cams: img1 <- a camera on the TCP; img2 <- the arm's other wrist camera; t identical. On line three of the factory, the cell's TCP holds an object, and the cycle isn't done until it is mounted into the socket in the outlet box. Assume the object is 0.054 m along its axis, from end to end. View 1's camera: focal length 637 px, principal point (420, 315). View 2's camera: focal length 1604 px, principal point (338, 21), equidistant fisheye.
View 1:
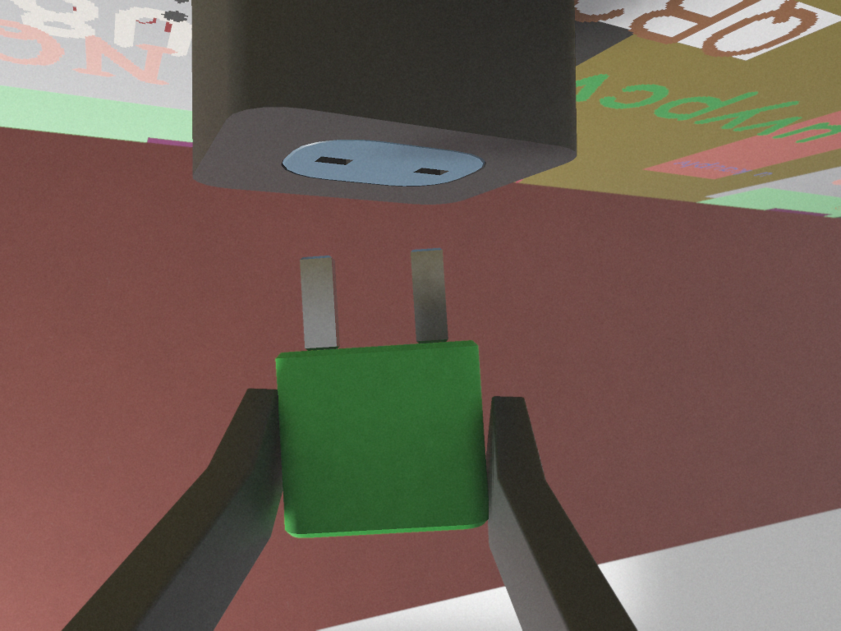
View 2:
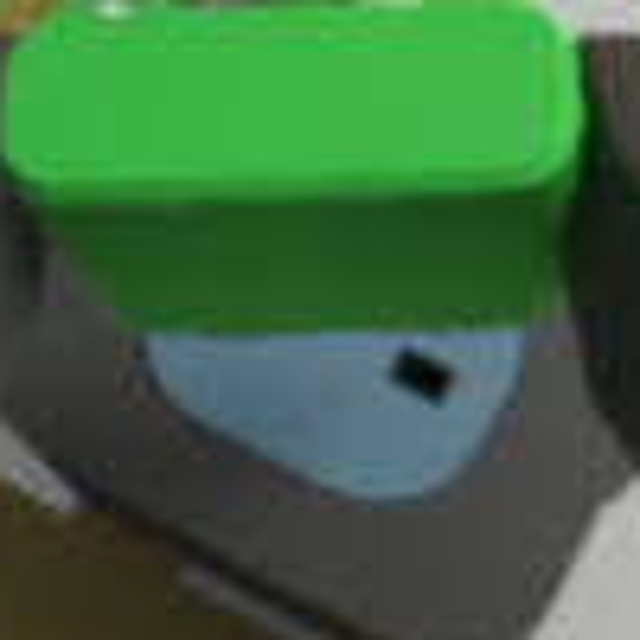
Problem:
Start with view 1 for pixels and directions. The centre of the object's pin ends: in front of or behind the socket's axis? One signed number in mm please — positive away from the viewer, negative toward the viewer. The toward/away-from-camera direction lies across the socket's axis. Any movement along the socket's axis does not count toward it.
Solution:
-4

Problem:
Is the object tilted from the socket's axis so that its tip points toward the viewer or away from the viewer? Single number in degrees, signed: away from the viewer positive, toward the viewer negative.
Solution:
1.4

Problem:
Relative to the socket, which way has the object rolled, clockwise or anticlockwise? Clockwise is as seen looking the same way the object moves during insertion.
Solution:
anticlockwise

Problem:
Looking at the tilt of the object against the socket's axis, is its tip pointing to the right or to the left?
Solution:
left

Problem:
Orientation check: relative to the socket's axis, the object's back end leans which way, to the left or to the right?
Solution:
right
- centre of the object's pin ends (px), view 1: (371, 253)
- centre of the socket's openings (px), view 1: (384, 166)
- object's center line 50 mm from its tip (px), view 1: (387, 505)
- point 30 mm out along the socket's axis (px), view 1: (386, 310)
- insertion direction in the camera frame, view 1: [-0.01, -1.00, 0.02]
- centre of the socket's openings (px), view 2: (332, 330)
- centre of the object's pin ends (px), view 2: (347, 318)
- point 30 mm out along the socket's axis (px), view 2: (317, 235)
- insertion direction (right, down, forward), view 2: [0.04, 0.47, 0.88]
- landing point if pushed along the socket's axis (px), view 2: (353, 369)
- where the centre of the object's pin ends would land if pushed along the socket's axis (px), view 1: (370, 161)

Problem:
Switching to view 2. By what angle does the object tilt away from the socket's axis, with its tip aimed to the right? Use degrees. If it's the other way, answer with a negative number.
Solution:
3.1
